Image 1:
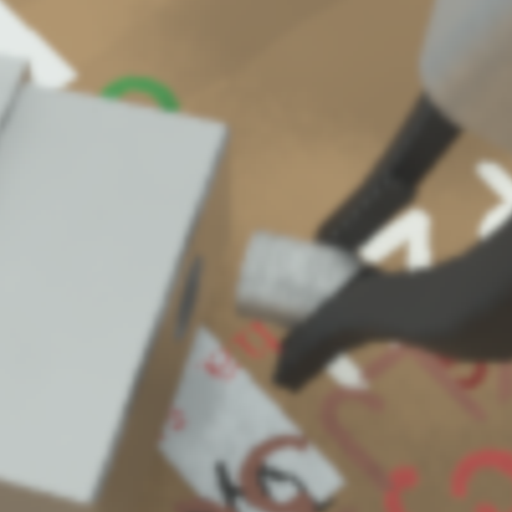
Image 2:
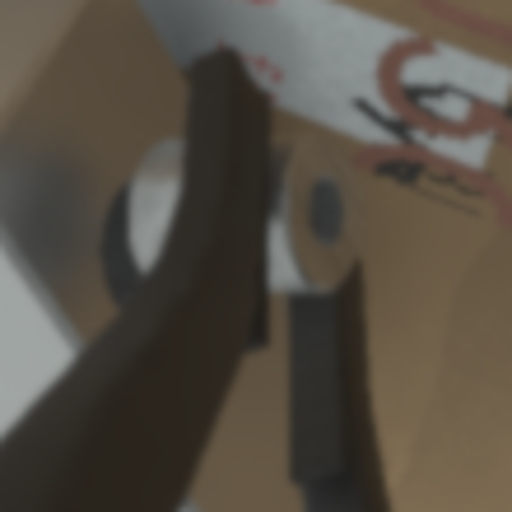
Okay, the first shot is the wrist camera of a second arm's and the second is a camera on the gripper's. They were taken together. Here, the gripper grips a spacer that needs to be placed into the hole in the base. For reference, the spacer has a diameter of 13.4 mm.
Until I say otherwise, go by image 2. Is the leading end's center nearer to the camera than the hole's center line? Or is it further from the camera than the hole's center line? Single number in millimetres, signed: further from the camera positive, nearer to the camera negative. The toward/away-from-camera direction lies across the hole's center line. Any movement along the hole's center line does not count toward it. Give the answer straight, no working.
-5.4

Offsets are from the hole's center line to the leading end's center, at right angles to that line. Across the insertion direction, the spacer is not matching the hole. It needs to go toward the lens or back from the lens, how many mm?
Back from the lens, 5.4 mm.
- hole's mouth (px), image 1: x=188, y=298
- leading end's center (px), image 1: x=247, y=272
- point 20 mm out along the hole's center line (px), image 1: x=318, y=331
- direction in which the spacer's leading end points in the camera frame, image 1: [-0.95, -0.26, 0.18]
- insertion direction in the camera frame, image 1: [-0.95, -0.25, 0.17]
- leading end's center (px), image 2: x=173, y=214
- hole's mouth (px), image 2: x=145, y=247
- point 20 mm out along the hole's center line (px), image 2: x=318, y=244
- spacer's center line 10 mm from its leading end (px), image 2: x=262, y=212
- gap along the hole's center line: 7.4 mm
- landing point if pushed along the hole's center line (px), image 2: x=111, y=216
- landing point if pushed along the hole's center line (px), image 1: x=199, y=261
